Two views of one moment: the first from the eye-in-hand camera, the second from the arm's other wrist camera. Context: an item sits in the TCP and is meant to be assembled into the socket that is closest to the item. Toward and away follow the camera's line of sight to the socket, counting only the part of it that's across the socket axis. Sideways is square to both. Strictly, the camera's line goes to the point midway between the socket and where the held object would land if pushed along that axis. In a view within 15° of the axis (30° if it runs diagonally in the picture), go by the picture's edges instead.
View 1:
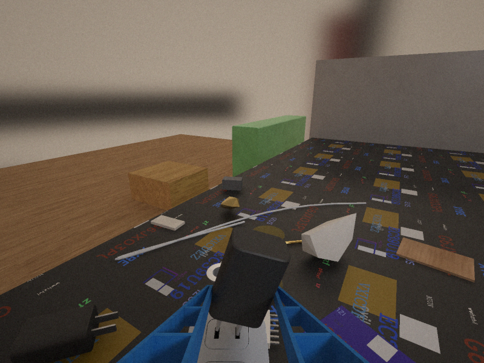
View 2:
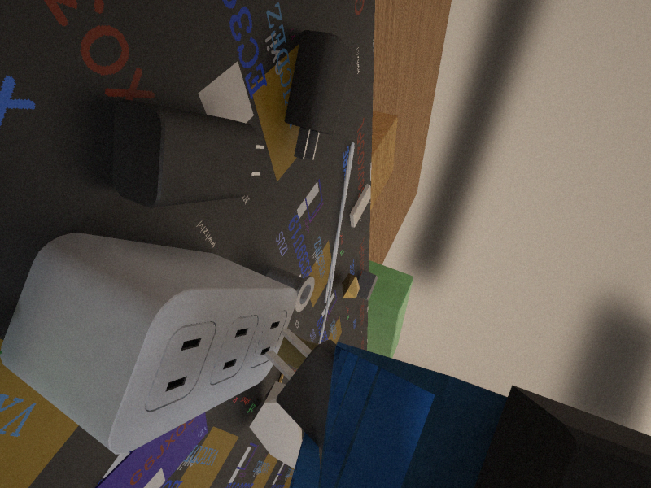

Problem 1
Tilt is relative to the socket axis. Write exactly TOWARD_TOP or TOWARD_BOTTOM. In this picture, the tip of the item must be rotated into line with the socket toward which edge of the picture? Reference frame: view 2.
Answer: TOWARD_BOTTOM
